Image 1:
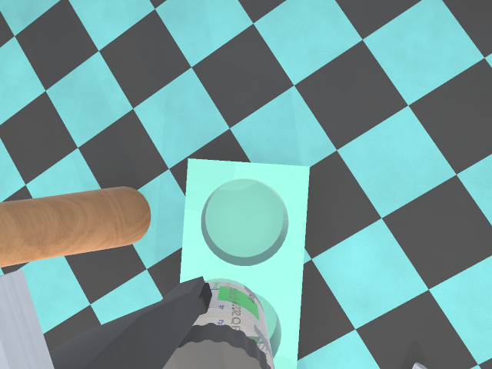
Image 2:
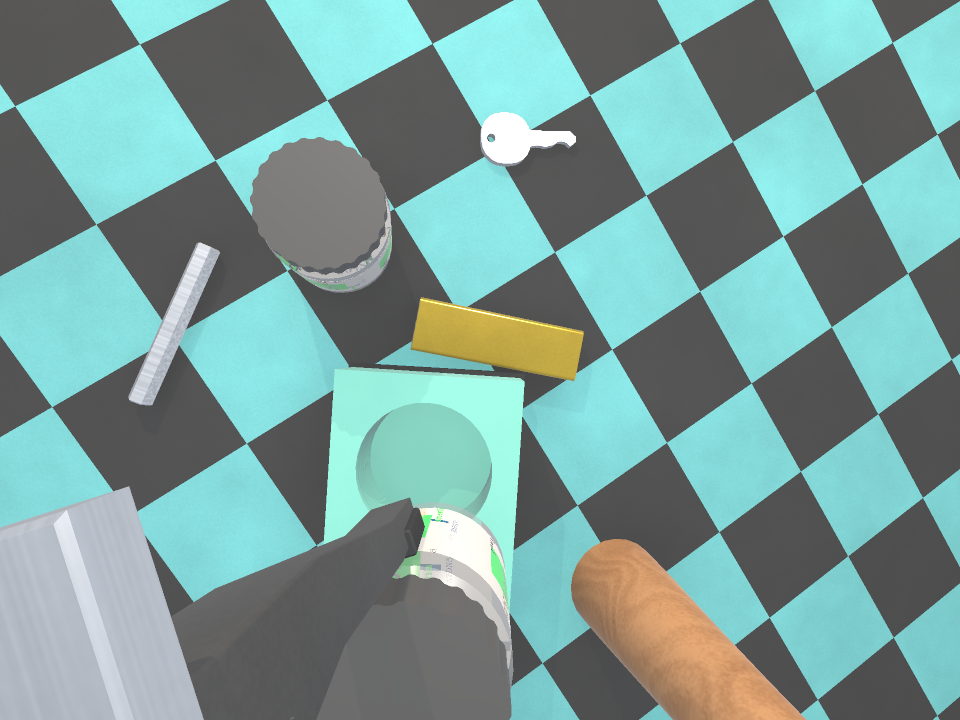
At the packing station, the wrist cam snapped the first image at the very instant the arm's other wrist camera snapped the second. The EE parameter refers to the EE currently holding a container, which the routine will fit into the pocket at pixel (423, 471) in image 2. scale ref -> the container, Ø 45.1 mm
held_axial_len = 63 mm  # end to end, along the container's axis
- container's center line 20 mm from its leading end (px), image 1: (217,341)
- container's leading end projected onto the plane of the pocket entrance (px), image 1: (224,296)
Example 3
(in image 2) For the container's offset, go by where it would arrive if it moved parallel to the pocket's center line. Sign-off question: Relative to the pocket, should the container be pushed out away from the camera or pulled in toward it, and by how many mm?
In toward the camera, 19 mm
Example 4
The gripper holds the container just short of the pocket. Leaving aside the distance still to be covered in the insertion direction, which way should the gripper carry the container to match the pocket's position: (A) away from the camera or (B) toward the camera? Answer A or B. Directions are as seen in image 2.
B
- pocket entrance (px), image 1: (237,333)
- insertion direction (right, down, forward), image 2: [0.02, -0.01, 1.00]
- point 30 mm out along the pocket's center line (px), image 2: (412,492)
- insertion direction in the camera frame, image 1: [-0.02, 0.00, 1.00]
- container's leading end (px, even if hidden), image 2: (434,570)
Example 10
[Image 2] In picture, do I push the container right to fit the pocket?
No
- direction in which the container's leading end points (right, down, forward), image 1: [-0.02, 0.00, 1.00]
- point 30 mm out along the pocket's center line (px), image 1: (237,359)
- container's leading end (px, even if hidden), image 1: (220,322)
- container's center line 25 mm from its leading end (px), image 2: (425,610)
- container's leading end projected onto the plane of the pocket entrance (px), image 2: (444,528)
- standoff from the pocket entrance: 3.8 cm
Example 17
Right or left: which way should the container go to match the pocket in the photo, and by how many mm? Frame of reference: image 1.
Right, 10 mm
